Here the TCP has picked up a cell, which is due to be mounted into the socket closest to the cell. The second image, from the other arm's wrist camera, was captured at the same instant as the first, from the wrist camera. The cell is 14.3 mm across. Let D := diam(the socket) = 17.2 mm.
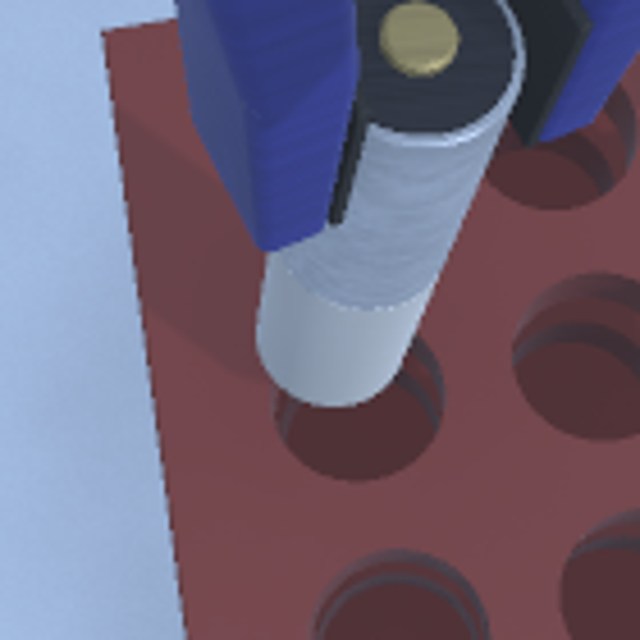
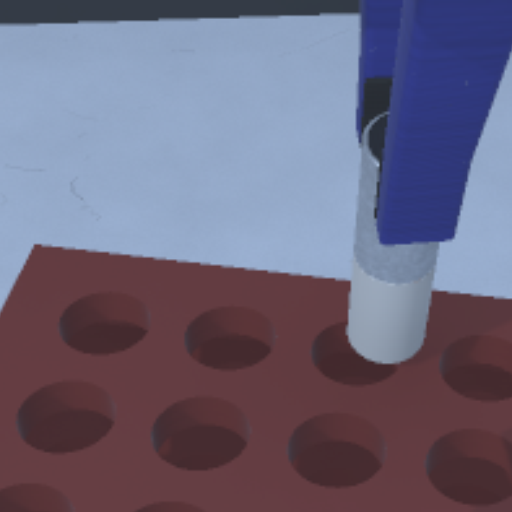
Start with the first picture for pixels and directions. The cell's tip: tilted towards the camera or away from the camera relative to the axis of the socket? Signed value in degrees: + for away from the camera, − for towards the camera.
-4

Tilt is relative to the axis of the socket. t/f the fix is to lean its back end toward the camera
true

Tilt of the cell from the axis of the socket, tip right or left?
Left

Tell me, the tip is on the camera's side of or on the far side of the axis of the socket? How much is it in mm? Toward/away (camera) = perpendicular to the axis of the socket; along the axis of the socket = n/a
Far side, 4.9 mm

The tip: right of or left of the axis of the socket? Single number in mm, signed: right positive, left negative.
-2.1
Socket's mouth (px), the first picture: (357, 395)
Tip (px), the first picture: (330, 337)
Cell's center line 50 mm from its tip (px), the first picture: (417, 44)
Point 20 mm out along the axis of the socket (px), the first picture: (353, 333)
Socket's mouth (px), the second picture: (357, 352)
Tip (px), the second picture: (385, 333)
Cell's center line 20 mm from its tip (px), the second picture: (394, 264)
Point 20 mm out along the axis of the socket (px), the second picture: (359, 271)
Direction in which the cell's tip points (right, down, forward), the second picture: [-0.08, 0.58, 0.81]
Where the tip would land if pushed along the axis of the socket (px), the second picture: (384, 349)
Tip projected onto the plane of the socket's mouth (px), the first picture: (332, 350)
